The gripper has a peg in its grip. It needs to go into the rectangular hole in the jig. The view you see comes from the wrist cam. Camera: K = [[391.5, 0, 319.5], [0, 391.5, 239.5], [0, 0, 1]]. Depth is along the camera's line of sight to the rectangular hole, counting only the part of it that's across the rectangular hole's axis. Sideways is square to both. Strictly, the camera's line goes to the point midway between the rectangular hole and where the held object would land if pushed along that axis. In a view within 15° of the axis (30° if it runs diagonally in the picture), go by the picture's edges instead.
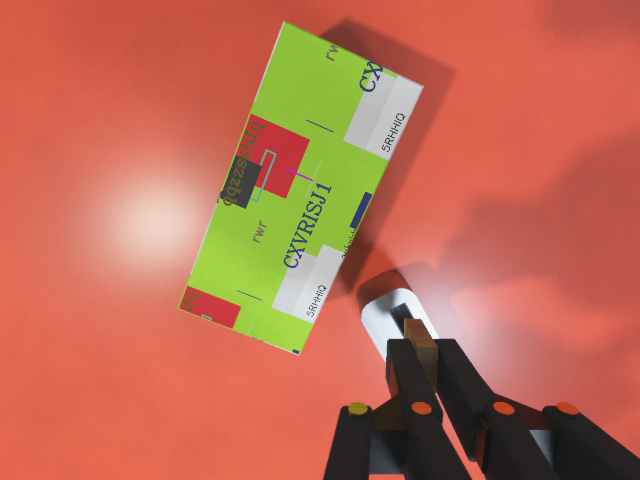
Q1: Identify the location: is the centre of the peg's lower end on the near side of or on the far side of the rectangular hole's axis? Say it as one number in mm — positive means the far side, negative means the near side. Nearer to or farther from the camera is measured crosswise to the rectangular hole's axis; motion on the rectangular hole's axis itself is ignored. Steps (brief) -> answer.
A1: Tip at (412, 336), rectangular hole at (405, 321)
Gap along the axis ≈ 15.6 mm
Pushed straight in, it lands at (403, 319)
Its miss has a component of 3.1 px to the near side
Scale that way ≈ 2.16 px/mm
Offset = 3.1 / 2.16 = 1.4 mm
=> -1.4
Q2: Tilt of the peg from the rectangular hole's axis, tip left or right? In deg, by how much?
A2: 1° right
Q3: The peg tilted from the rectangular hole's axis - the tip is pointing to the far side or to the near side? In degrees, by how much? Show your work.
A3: If it were straight, the peg would be seen about 30° from end-on
It's seen about 21° from end-on
Its rear end leans 30 - 21 = 9° to the near side, so its tip points to the far side
=> 9° to the far side
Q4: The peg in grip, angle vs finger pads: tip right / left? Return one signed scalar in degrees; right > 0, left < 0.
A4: 5
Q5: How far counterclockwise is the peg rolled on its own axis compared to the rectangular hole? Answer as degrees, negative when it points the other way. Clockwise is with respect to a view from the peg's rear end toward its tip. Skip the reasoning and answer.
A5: -30
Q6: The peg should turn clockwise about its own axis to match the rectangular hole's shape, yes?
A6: No
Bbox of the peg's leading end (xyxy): [403, 318, 421, 355]
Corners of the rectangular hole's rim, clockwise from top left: (390, 311), (404, 303), (420, 332), (406, 339)
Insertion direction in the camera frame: [0.00, -0.24, 0.97]
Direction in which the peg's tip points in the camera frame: [0.08, -0.09, 0.99]
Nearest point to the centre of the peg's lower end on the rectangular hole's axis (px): (413, 339)
